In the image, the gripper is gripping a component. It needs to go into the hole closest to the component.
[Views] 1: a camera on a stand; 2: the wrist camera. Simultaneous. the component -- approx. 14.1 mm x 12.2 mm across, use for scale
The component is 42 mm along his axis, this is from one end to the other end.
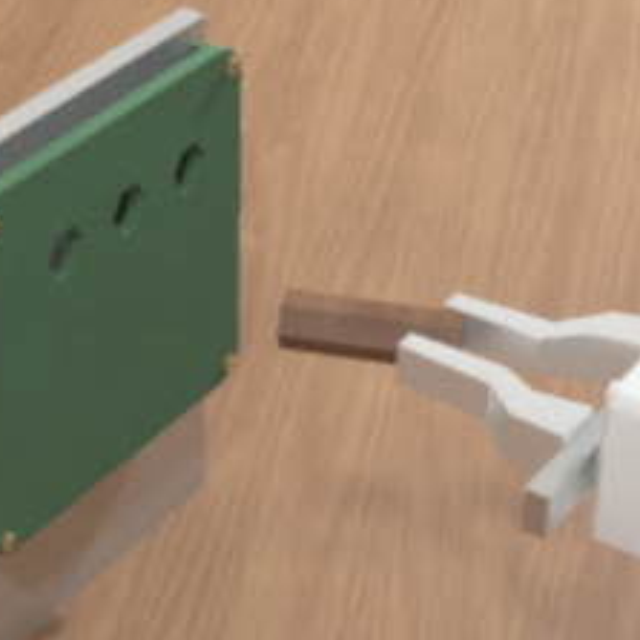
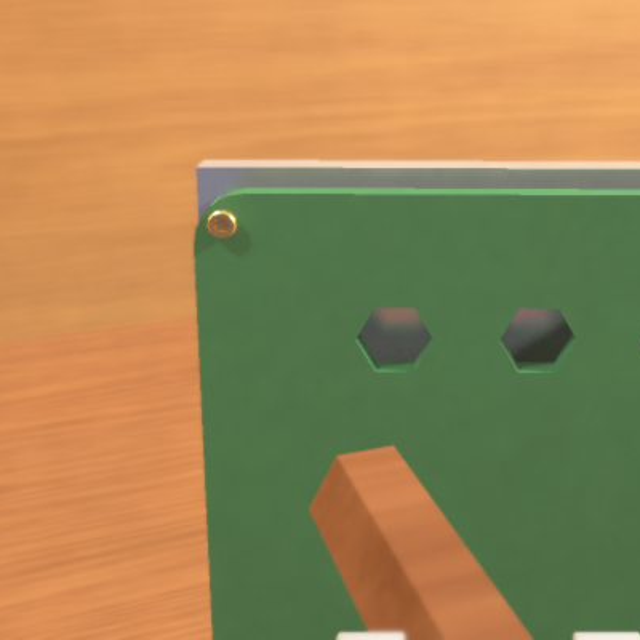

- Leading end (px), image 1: (282, 318)
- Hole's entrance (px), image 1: (67, 252)
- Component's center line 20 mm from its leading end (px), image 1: (366, 330)
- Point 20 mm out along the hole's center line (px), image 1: (132, 277)
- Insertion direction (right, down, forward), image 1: [-0.84, -0.36, 0.40]
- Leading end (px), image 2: (366, 497)
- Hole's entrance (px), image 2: (394, 340)
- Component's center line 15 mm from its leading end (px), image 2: (407, 566)
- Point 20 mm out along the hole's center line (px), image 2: (388, 384)
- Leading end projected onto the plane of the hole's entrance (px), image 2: (392, 317)
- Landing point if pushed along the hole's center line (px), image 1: (65, 237)
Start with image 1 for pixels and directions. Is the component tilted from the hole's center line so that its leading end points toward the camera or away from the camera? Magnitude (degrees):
18° toward
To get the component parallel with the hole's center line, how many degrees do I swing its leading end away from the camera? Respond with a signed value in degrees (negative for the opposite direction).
18
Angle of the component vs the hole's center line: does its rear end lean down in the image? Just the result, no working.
No
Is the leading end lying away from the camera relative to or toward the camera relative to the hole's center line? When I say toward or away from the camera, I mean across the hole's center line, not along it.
Toward
